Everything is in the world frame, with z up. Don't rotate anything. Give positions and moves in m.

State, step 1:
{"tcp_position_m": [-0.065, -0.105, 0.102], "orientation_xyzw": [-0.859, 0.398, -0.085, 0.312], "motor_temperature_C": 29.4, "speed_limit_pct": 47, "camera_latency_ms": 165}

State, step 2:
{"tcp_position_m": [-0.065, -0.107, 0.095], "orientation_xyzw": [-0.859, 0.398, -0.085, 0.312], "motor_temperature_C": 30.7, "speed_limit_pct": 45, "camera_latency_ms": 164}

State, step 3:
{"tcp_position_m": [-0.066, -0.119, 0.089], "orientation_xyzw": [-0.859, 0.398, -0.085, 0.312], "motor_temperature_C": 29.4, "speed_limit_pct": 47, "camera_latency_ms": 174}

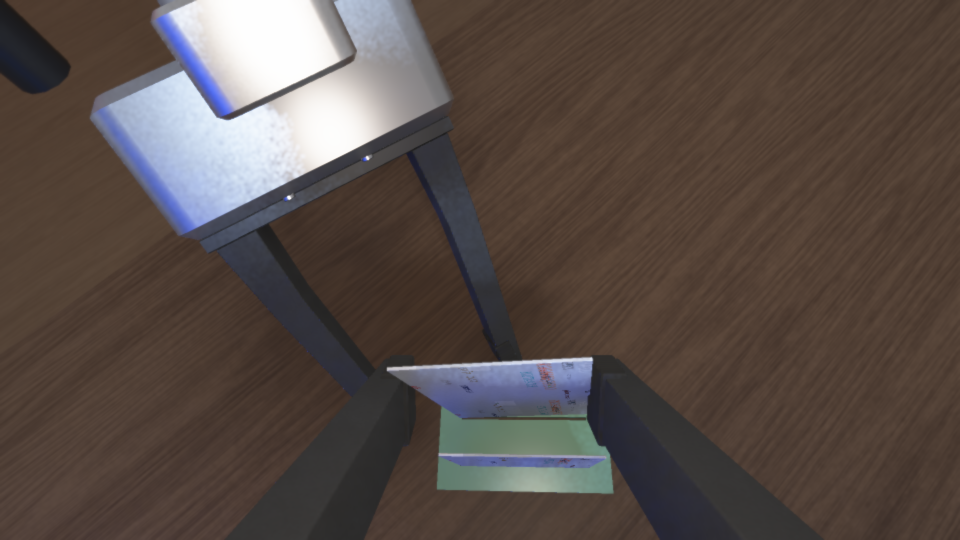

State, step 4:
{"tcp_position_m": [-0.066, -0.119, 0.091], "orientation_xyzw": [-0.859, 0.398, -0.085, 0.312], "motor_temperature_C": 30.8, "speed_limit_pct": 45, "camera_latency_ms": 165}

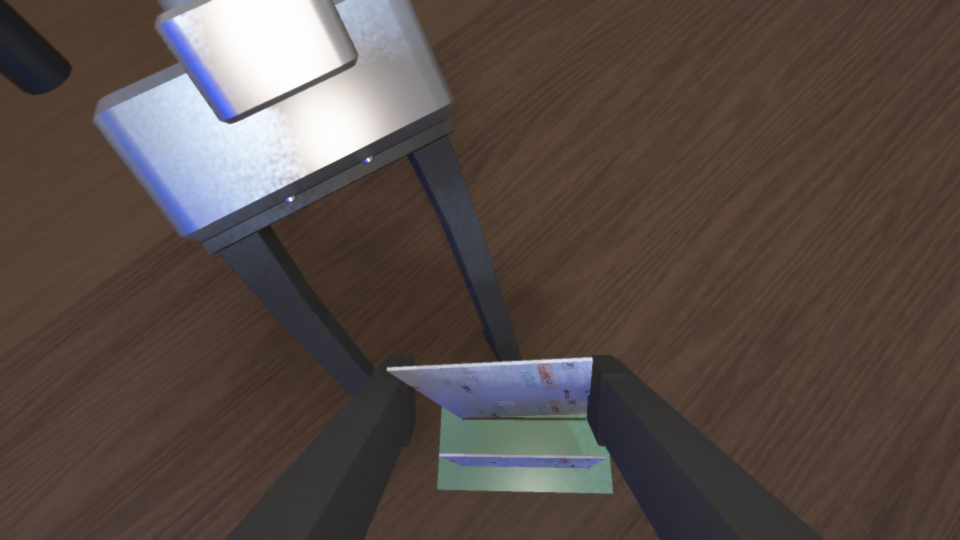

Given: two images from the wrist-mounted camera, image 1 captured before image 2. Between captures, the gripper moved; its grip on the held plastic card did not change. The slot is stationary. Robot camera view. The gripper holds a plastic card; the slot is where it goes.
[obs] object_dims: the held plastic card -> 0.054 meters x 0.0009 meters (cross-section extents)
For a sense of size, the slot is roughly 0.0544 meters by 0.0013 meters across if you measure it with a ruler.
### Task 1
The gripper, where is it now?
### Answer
[-0.066, -0.119, 0.091]
